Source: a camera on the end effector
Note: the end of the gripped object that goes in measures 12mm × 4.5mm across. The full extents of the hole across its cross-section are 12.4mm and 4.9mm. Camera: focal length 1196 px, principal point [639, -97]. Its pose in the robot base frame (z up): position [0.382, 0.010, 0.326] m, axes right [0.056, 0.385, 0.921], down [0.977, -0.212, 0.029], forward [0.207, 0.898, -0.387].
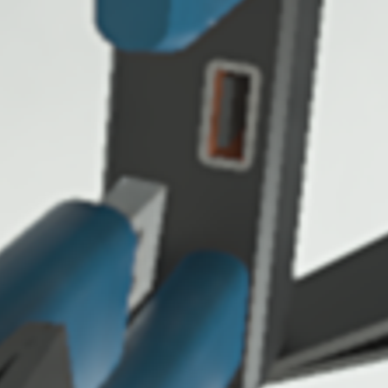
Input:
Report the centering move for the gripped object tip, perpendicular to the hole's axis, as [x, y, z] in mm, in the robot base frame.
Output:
[-1.8, 0.1, 0.3]

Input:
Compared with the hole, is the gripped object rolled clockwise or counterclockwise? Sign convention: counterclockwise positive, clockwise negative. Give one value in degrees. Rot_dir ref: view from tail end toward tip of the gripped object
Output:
-3

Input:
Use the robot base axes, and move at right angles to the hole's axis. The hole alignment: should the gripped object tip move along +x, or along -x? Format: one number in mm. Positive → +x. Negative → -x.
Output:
-1.8

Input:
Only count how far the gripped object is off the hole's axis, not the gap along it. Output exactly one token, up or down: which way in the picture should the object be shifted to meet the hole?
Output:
up

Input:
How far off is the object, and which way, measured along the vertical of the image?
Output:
1.8 mm toward the bottom

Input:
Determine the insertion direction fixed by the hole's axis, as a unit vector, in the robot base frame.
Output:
[0.00, 0.93, -0.38]

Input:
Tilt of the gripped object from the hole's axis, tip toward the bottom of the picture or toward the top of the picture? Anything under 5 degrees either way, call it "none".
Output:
none

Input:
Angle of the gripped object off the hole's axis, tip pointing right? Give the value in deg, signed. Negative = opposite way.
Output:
0

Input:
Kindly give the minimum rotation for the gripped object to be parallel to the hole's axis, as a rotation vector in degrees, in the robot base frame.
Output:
[0, 1, 2]

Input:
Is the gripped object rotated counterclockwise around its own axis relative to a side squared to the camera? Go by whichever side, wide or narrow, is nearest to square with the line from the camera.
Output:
Yes
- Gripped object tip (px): [137, 232]
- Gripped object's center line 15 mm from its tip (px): [68, 303]
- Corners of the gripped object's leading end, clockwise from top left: [124, 176], [166, 184], [150, 288], [108, 280]
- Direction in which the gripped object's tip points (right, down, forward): [0.02, -0.17, 0.99]
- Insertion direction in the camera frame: [0.01, -0.21, 0.98]
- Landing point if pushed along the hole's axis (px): [228, 129]
